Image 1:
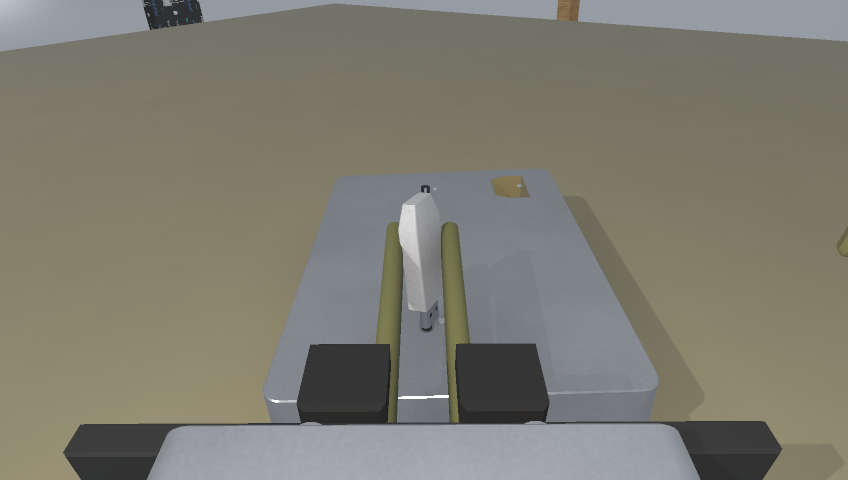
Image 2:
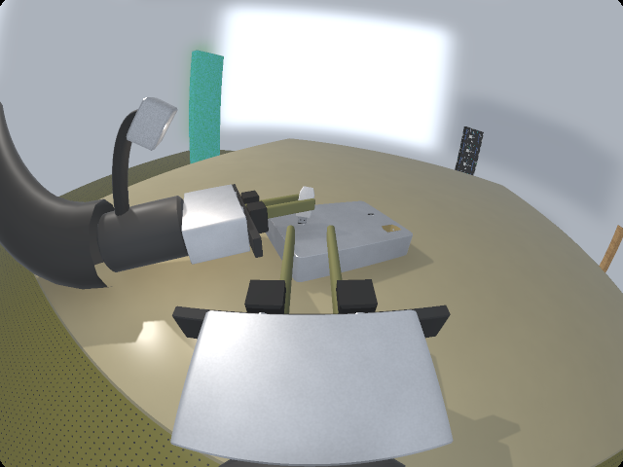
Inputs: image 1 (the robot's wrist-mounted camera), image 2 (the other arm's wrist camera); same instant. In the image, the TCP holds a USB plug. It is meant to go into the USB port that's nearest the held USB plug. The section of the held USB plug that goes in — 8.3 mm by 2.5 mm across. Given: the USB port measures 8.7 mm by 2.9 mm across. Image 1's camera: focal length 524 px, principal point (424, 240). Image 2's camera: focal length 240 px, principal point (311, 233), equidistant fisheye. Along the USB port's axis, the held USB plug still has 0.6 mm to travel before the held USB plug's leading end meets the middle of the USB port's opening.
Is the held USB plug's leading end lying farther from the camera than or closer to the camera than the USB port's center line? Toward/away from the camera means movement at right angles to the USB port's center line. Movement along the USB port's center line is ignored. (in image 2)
closer
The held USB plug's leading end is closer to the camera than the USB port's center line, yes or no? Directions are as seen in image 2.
yes
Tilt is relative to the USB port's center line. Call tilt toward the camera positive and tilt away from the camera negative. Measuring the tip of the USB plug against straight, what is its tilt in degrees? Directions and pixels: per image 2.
+7°
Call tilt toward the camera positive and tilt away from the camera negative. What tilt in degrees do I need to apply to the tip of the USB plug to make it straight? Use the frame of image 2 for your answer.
-7°
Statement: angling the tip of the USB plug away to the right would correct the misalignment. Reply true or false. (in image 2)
true
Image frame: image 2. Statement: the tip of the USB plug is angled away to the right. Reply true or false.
false
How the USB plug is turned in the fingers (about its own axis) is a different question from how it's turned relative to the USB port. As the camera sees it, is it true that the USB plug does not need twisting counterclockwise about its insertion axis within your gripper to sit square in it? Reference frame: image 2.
No
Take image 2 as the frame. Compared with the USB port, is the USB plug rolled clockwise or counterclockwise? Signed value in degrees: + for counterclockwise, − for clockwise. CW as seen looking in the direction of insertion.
-25
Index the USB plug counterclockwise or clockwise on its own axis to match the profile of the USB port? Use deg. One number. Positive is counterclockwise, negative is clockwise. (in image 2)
25
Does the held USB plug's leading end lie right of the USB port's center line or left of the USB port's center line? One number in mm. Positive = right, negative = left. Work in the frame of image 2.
-0.1
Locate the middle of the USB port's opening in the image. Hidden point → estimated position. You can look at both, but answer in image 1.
(426, 321)
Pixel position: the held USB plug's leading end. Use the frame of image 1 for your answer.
(430, 321)
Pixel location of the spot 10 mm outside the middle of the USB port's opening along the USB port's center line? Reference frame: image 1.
(425, 292)
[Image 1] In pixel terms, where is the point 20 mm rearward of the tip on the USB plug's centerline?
(423, 257)
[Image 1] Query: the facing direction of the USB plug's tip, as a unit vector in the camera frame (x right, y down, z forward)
[0.10, 0.92, 0.38]
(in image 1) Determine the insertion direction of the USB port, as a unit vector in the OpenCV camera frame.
[0.04, 0.86, 0.50]
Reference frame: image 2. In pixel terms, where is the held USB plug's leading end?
(301, 222)
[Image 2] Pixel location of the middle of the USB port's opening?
(301, 222)
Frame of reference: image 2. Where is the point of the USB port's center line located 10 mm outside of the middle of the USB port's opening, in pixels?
(302, 213)
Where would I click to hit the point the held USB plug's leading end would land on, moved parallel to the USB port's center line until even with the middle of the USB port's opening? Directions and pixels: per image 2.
(301, 223)
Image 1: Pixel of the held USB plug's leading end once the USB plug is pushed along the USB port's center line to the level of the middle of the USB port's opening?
(430, 323)
